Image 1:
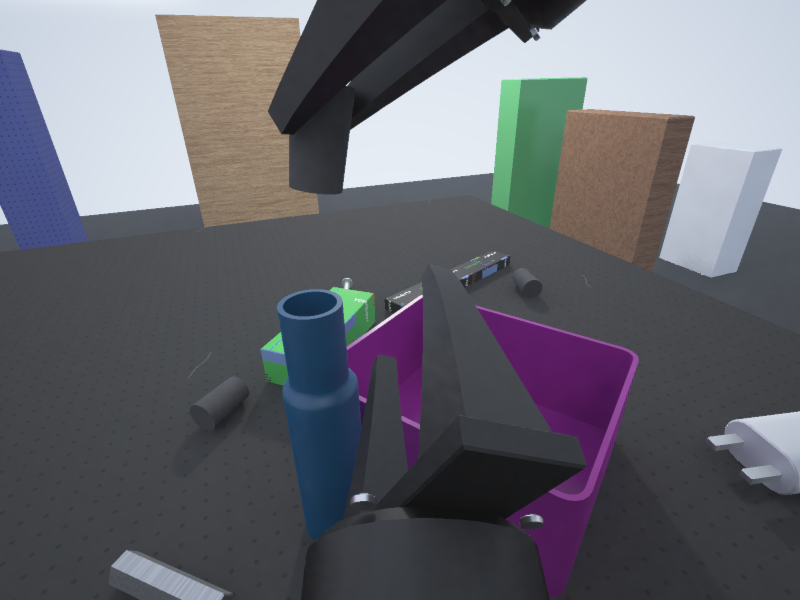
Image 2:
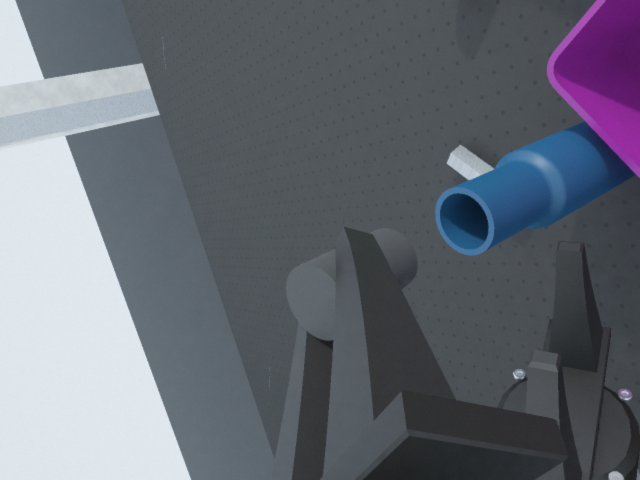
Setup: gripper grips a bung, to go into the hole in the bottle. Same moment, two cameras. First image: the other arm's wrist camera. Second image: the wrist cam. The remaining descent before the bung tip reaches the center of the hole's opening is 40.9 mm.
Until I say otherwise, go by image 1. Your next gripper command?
Tilt the bung's tail end 10° to the left, pivoting on its tip. Shift the bung 6.6 mm to the left and 3.4 mm nearer to the camera. Then slide it straight in.
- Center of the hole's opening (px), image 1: (310, 303)
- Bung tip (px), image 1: (315, 188)
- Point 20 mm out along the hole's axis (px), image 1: (303, 252)
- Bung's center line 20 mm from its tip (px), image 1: (320, 124)
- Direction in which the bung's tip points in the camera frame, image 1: [-0.14, 0.91, 0.39]
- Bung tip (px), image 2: (390, 257)
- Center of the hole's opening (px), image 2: (463, 221)
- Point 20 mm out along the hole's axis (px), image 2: (423, 241)
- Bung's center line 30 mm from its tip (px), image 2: (320, 299)
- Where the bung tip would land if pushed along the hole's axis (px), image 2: (478, 214)
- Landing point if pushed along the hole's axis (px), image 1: (327, 297)
